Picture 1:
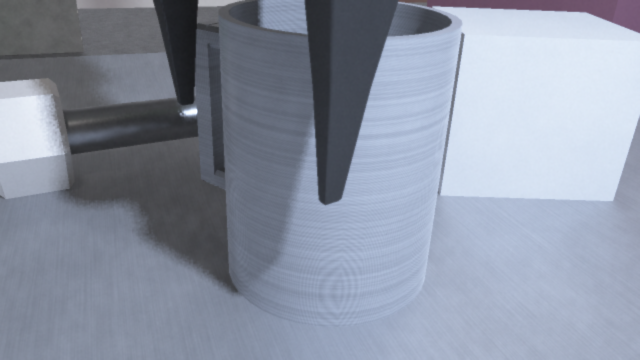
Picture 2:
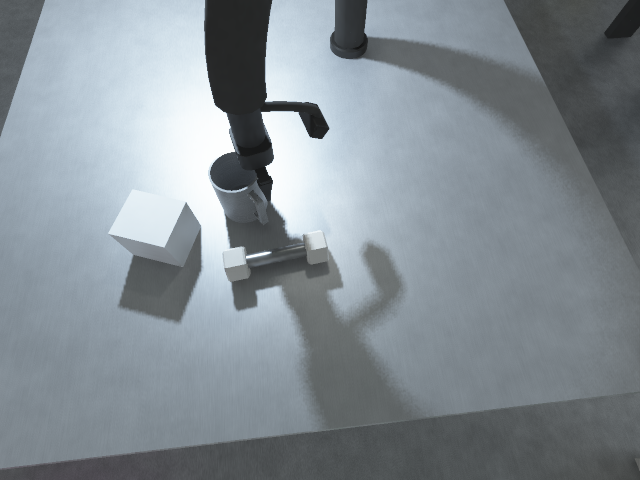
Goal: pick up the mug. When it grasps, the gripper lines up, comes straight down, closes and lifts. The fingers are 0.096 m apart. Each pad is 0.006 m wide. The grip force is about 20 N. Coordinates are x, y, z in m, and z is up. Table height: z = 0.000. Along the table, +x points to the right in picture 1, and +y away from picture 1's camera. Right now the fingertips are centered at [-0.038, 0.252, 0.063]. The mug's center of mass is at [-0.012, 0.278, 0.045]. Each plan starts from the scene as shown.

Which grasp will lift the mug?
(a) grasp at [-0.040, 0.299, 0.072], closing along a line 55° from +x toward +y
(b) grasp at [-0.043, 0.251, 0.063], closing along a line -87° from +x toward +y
(a)
